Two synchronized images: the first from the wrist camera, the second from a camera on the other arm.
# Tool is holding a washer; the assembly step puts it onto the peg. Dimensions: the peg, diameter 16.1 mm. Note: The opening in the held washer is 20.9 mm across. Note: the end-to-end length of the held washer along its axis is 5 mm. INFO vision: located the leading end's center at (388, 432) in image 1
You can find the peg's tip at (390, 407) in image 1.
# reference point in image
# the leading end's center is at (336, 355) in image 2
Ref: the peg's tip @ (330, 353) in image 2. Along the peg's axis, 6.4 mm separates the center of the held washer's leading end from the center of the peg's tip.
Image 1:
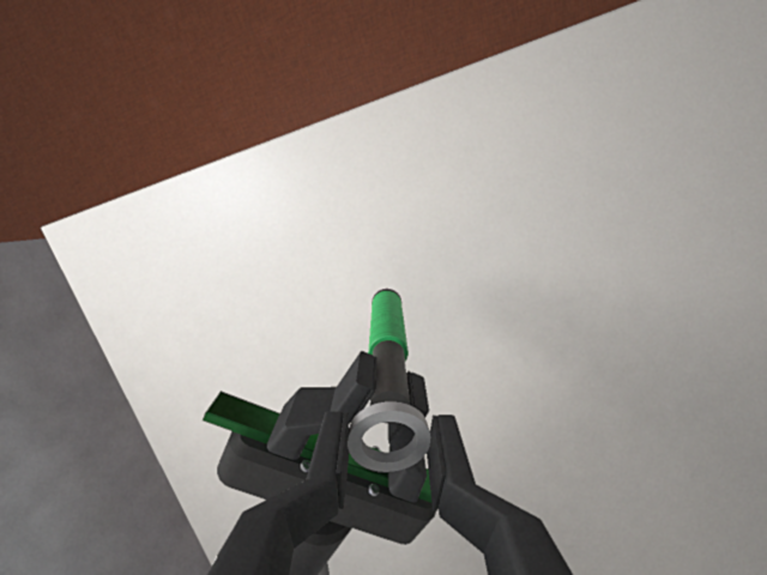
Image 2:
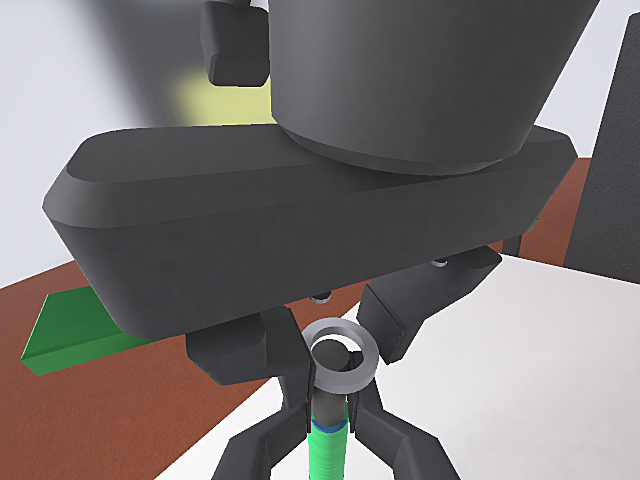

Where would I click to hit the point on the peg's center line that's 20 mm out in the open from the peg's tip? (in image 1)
(391, 449)
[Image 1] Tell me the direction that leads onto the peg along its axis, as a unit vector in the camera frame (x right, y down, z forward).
[0.01, -0.36, 0.93]
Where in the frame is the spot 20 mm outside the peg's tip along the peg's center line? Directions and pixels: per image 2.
(331, 318)
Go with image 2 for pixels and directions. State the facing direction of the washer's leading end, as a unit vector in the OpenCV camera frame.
[-0.07, 0.88, 0.48]
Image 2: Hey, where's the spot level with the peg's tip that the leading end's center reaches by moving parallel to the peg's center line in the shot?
(336, 366)
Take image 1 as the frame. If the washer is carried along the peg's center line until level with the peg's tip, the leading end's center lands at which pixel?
(388, 420)
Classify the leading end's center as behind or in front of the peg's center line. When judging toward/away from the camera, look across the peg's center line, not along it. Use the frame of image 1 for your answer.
behind
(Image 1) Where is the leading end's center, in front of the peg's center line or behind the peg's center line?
behind
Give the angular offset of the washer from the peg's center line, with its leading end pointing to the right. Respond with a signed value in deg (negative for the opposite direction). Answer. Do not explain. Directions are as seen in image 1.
-3
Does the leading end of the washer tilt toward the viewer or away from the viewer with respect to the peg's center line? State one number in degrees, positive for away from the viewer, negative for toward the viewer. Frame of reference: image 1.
-2
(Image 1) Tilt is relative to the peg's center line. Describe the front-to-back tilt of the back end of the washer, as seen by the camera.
Leaning away from the camera
